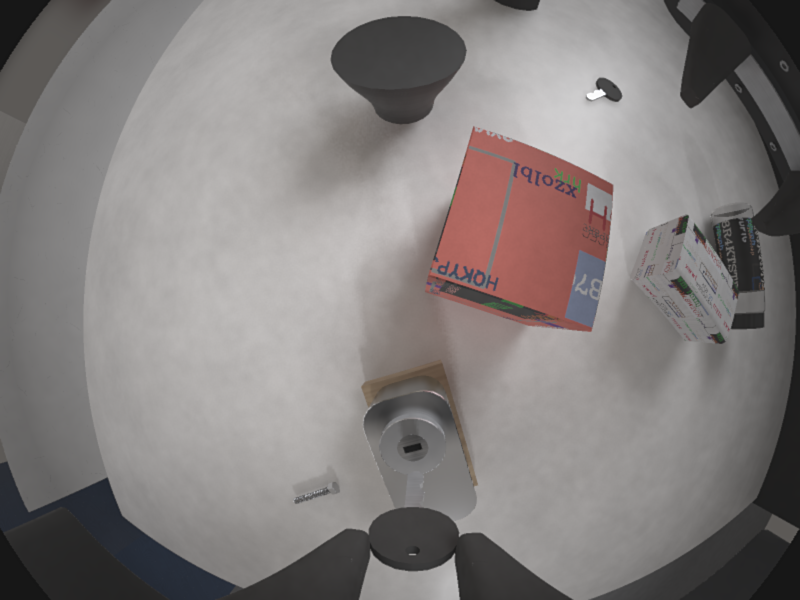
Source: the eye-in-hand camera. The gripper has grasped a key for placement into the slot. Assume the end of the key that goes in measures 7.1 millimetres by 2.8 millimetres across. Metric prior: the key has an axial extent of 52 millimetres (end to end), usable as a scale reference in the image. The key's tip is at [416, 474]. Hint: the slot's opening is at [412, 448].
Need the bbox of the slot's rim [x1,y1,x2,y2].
[402, 442, 422, 453]
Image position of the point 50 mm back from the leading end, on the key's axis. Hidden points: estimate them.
[412, 562]
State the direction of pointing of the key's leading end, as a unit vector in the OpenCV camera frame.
[0.07, 0.05, 1.00]
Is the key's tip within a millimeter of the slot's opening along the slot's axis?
No
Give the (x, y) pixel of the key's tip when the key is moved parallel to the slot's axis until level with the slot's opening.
[416, 468]
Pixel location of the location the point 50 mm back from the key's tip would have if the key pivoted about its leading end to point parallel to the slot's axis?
[412, 561]
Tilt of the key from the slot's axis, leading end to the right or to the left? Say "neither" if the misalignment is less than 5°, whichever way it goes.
neither
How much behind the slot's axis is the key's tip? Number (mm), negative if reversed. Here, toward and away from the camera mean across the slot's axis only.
10
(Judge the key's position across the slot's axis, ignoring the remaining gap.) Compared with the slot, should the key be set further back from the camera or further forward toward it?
Further forward
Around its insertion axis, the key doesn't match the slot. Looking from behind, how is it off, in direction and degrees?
Clockwise by 18°
